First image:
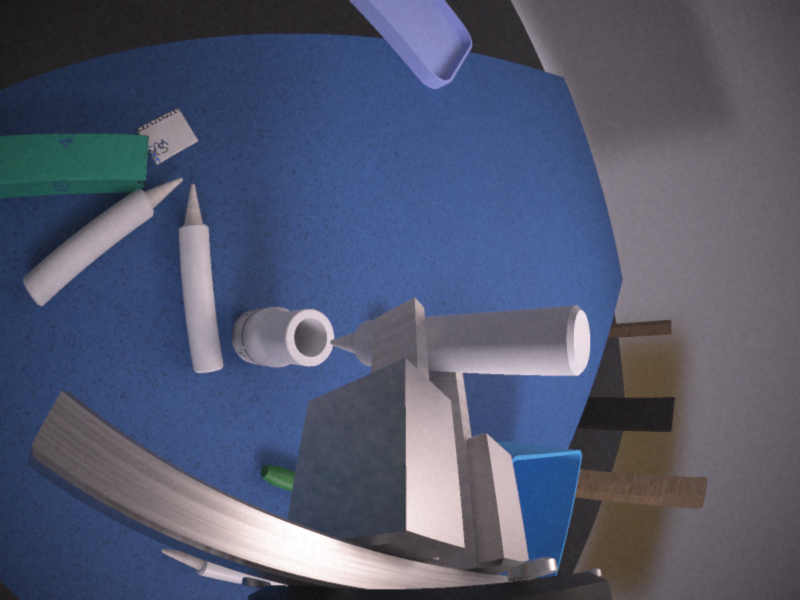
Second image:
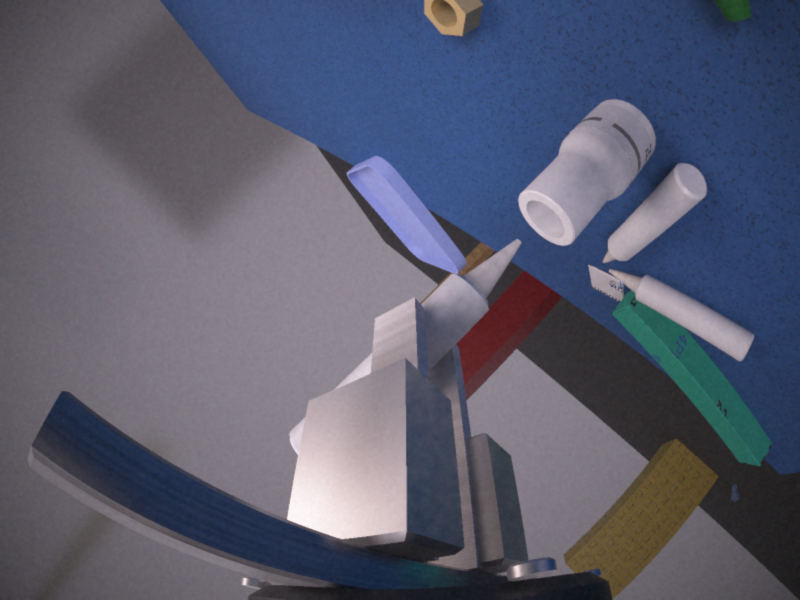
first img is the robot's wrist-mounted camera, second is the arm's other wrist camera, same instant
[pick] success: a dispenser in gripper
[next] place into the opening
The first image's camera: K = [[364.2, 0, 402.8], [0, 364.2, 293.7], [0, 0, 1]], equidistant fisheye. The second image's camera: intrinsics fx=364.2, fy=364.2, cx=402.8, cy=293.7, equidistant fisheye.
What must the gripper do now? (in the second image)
It's lined up and straight, so push it straight in.
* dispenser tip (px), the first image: [332, 342]
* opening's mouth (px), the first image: [311, 337]
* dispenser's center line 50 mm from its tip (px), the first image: [459, 343]
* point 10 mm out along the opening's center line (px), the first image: [326, 337]
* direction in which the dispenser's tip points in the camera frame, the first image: [-0.71, 0.09, 0.69]
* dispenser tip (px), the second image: [518, 241]
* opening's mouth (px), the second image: [545, 219]
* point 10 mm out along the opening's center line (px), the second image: [523, 242]
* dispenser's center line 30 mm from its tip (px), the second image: [441, 321]
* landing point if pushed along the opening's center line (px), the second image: [543, 214]
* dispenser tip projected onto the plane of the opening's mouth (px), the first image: [314, 341]
